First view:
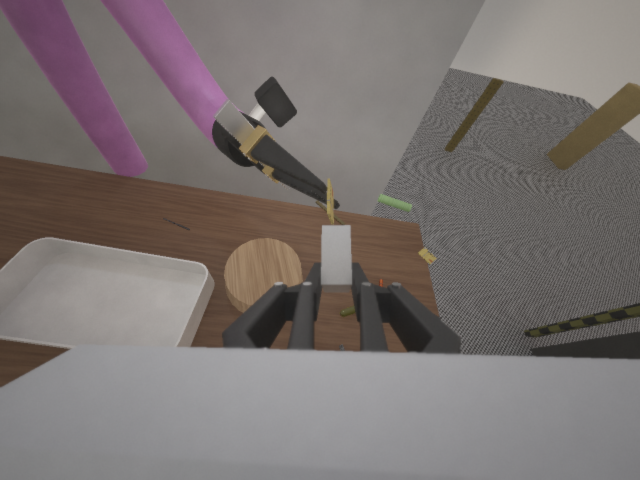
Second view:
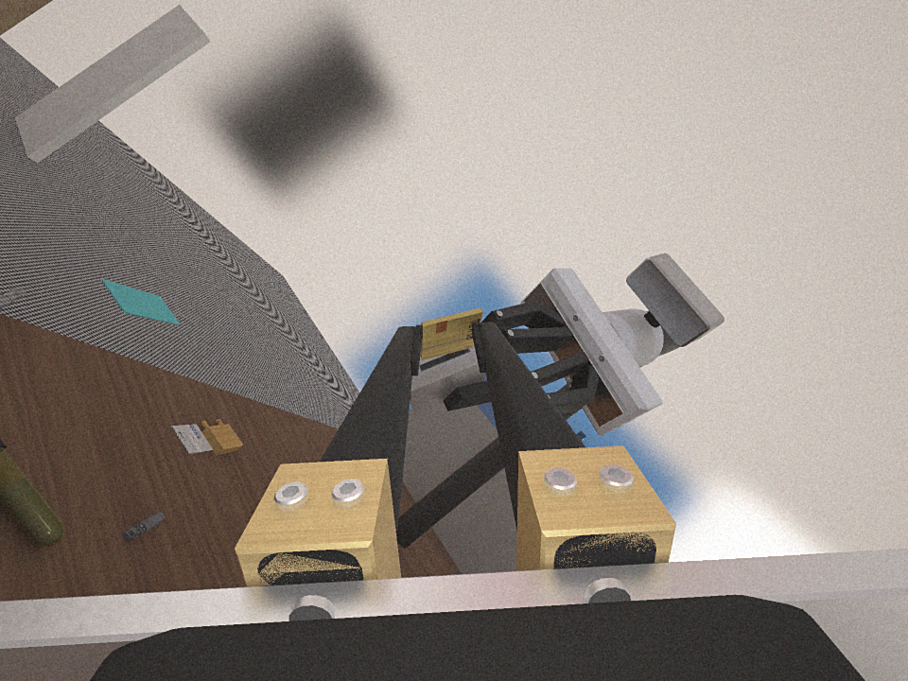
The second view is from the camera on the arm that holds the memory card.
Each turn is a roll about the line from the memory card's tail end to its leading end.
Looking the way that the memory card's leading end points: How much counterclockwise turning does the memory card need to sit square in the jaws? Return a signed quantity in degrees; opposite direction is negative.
-15
